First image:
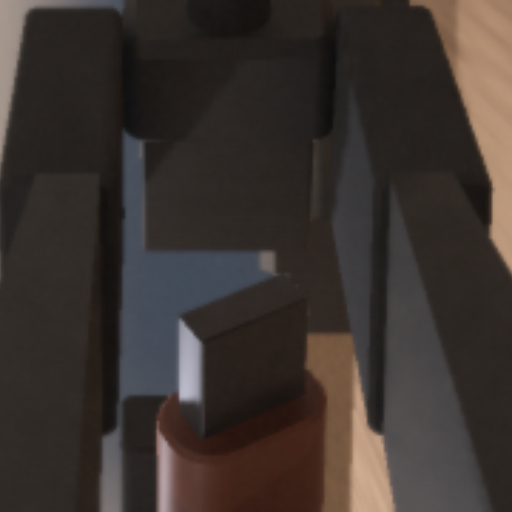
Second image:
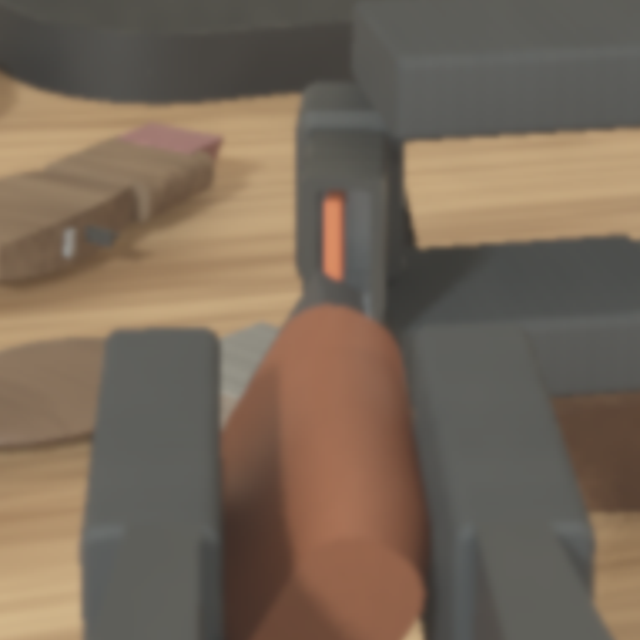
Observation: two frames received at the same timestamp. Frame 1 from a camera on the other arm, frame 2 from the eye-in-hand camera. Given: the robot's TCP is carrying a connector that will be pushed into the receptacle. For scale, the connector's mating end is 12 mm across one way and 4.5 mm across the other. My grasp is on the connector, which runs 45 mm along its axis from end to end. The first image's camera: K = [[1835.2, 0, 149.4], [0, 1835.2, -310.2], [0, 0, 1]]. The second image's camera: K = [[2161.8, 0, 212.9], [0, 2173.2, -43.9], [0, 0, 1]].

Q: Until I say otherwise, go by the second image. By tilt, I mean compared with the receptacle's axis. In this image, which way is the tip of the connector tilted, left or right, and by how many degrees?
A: Left, 6 degrees
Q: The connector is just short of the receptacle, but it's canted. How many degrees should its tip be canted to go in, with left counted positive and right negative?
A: -6°
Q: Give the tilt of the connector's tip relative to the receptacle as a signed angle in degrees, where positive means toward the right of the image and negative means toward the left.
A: -6°
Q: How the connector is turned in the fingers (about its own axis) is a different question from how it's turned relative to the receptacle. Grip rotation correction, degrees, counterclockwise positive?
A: +30°
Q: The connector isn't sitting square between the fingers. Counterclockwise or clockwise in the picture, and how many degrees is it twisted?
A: Clockwise, 30°
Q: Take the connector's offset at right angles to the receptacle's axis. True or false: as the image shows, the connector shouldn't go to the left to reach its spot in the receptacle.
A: True
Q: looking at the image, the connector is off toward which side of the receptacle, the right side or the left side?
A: the left side
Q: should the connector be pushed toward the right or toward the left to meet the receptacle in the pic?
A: toward the right
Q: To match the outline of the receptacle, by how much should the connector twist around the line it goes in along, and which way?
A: Anticlockwise, 30°.
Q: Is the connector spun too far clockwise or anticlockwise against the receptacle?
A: clockwise
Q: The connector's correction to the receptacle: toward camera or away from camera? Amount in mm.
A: Toward camera, 2 mm.
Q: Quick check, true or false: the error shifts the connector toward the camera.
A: False
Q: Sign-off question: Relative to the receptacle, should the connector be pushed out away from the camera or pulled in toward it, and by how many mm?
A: In toward the camera, 2 mm
